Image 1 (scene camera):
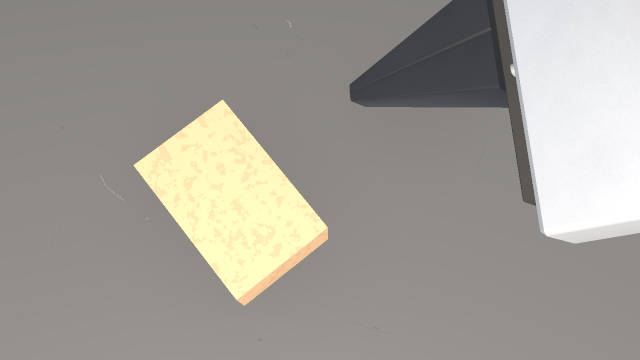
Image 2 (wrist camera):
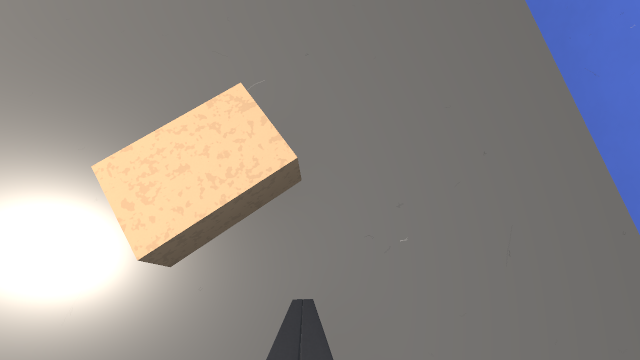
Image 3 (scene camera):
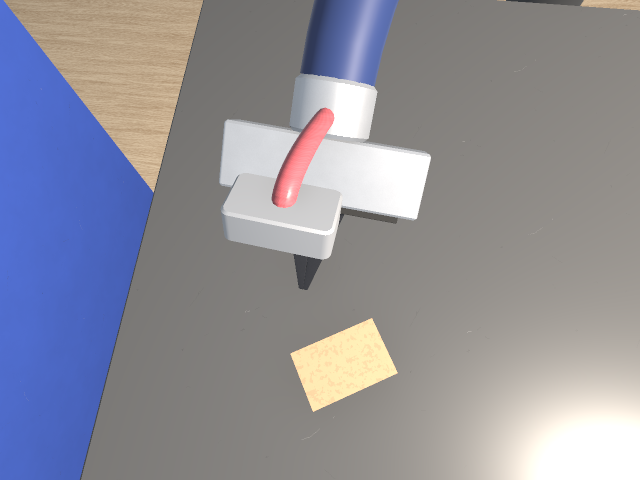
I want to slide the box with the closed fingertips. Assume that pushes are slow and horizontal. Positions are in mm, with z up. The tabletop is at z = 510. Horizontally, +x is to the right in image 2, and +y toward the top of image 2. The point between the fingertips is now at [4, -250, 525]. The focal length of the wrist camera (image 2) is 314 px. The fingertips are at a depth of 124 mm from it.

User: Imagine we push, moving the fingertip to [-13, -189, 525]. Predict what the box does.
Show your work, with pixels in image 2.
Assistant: The push goes from [303, 306] to [271, 164].
In image 2, it goes mostly up.
The center of mass is at [205, 174].
The push's line passes right of the center of mass.
Pushing up, right of the center of mass, turns it counterclockwise.
Answer: It slides, and turns counterclockwise by about 15° (seen from above).

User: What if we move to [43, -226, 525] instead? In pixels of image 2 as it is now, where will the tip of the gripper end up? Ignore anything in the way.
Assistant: [396, 243]

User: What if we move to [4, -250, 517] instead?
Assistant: [305, 305]
